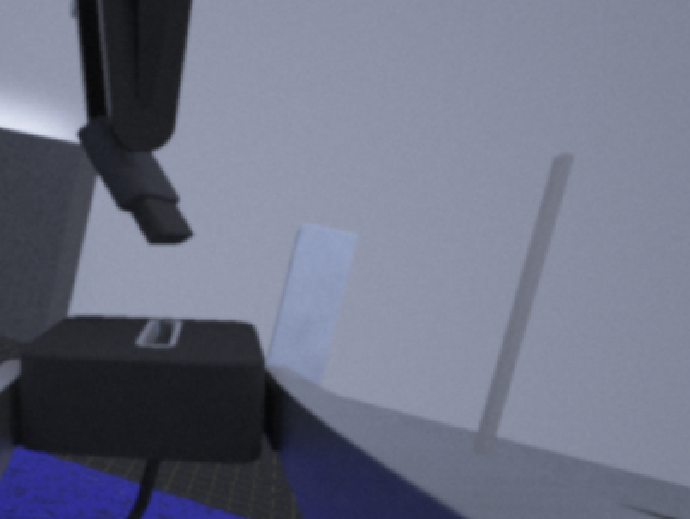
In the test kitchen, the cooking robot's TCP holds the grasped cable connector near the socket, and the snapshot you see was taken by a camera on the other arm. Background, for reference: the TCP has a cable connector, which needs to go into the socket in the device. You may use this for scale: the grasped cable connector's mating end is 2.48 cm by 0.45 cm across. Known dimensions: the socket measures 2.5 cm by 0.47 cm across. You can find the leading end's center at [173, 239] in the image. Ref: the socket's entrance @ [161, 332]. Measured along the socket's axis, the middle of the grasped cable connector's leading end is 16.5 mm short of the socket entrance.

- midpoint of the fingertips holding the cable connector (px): [127, 157]
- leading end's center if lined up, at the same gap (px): [163, 243]
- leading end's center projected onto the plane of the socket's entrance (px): [171, 317]
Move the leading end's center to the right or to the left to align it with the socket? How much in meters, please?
left, 0.0021 m
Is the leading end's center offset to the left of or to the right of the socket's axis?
right
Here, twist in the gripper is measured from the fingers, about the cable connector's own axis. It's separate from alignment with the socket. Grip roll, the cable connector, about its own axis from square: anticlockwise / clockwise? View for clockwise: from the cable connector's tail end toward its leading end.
clockwise
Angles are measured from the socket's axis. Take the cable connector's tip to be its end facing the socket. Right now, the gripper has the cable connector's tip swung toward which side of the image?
Right
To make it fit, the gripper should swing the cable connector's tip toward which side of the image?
Left
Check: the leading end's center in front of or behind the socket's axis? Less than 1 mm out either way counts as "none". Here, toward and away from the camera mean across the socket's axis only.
behind
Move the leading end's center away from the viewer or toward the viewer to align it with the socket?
toward
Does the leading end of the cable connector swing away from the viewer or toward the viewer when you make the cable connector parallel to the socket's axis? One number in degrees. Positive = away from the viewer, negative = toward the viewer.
13
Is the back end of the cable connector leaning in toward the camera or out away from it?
away
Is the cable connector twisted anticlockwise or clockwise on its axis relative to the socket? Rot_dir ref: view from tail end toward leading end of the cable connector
clockwise
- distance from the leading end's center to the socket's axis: 0.0177 m
